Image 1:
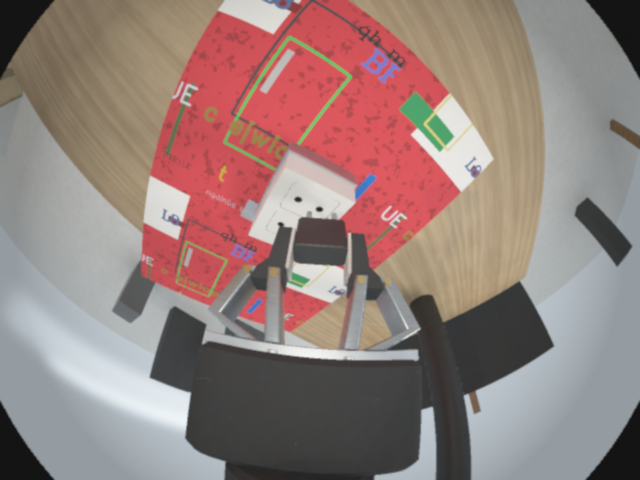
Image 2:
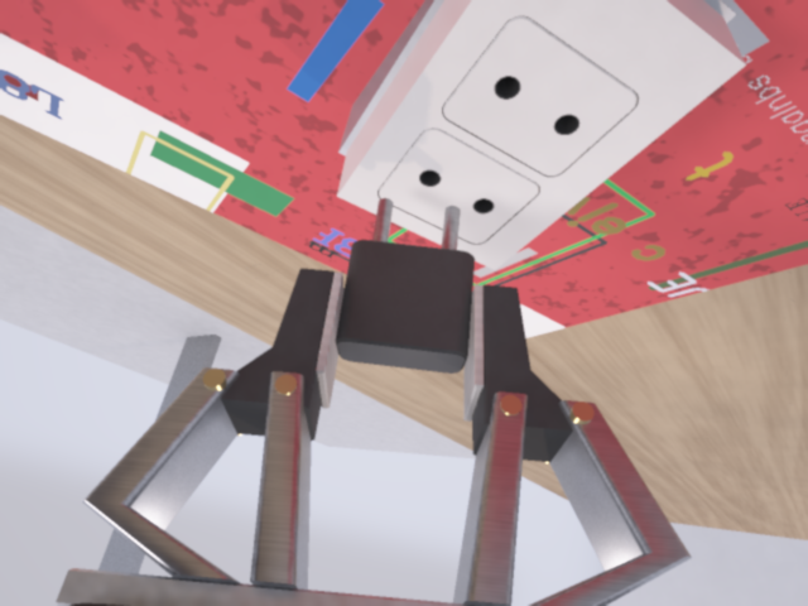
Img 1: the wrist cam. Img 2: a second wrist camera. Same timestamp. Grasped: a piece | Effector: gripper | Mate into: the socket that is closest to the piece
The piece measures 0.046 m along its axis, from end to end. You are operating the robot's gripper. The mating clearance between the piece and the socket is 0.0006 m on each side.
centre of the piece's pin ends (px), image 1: (321, 213)

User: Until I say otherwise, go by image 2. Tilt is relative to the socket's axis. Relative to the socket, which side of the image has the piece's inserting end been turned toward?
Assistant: Right
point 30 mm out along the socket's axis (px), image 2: (453, 272)
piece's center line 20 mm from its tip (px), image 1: (321, 229)
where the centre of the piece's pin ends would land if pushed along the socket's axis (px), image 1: (322, 206)

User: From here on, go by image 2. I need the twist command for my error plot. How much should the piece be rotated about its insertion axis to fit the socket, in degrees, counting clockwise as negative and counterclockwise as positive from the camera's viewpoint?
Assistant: -28°

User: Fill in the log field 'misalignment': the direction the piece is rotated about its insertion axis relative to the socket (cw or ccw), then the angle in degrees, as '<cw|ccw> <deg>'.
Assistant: ccw 28
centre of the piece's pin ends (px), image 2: (419, 204)
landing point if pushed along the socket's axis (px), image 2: (421, 186)
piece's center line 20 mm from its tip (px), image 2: (411, 267)

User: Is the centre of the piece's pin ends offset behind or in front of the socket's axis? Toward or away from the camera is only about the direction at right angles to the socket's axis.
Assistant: in front

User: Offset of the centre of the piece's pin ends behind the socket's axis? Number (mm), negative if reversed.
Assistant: -1.7

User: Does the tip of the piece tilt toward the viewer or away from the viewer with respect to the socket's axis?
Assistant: toward

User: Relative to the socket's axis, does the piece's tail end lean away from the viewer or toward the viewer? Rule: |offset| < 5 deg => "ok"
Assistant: away
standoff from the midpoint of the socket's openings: 7.7 mm
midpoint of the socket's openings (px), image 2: (457, 192)
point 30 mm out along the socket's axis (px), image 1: (304, 234)
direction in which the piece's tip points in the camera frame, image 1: [0.03, -0.65, 0.76]
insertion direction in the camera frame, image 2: [0.08, -0.81, 0.58]
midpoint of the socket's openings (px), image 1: (309, 204)

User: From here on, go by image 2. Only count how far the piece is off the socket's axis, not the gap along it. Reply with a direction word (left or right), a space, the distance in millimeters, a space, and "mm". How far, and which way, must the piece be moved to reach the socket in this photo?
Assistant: right 10.6 mm

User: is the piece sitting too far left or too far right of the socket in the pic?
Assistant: too far left

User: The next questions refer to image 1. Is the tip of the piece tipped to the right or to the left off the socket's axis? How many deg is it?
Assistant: 1 deg left
